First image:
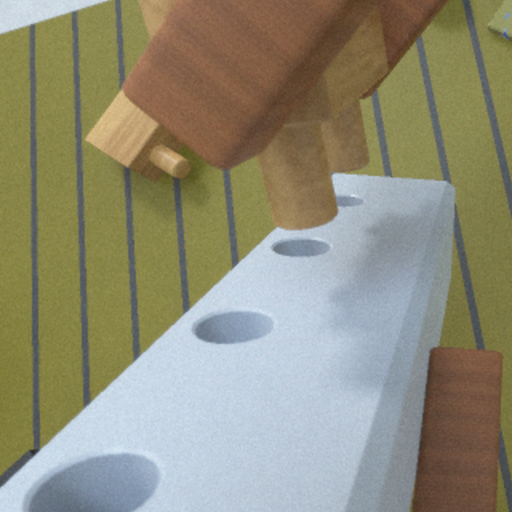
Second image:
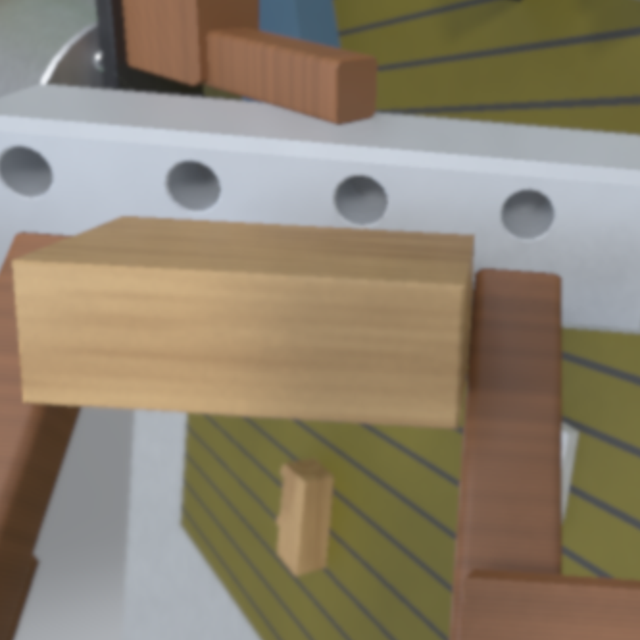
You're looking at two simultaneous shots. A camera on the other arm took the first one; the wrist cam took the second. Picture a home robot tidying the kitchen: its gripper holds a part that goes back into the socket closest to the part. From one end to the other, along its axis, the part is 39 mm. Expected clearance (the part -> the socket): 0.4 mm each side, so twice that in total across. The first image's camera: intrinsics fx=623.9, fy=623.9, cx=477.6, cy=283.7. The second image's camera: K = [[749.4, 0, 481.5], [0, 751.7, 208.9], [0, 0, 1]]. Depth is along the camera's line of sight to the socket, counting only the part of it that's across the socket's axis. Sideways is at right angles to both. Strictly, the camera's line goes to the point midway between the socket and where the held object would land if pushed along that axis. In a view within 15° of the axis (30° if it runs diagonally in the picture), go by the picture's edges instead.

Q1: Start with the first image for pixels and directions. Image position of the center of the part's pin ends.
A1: (329, 190)

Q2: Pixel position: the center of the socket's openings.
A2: (324, 220)

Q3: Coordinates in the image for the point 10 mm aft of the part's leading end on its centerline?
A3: (316, 125)

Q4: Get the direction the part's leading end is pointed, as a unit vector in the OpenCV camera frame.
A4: [0.10, 0.90, 0.41]

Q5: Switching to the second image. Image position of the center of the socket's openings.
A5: (444, 208)

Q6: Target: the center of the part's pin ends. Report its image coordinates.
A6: (322, 257)

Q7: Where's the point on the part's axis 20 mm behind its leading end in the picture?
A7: (286, 294)

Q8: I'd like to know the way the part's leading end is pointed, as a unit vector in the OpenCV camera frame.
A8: [0.04, -0.19, 0.98]

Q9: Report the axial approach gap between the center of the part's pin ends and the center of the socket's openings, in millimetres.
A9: 11

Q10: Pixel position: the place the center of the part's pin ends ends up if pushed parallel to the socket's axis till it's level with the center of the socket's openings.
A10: (336, 230)

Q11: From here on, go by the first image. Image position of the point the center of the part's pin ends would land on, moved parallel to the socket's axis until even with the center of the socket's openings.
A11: (331, 257)

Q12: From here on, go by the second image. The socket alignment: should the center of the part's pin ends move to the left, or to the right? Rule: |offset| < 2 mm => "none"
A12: Right

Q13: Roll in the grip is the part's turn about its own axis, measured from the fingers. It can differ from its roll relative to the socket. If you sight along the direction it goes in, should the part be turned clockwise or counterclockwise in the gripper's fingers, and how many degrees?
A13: Clockwise, 2.0 degrees

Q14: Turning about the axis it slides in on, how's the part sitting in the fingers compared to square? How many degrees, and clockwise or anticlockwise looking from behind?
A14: 2.0 degrees anticlockwise

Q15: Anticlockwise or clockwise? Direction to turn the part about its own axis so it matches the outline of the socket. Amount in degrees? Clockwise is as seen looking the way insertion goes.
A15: 2.3 degrees clockwise

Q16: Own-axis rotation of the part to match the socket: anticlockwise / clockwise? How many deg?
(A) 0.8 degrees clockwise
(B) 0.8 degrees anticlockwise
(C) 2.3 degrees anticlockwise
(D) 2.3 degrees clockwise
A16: D

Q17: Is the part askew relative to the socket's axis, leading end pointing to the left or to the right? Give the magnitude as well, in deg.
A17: 4.3 degrees right

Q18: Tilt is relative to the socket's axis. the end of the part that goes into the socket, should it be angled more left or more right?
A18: left

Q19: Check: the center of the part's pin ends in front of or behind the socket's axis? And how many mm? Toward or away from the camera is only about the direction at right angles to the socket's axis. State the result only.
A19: 11 mm behind

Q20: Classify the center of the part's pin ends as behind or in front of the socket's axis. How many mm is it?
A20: 11 mm behind

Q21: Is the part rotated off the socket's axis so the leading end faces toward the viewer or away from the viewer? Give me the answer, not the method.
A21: Away

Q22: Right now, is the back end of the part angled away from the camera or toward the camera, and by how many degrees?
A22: Toward the camera, 8.7 degrees
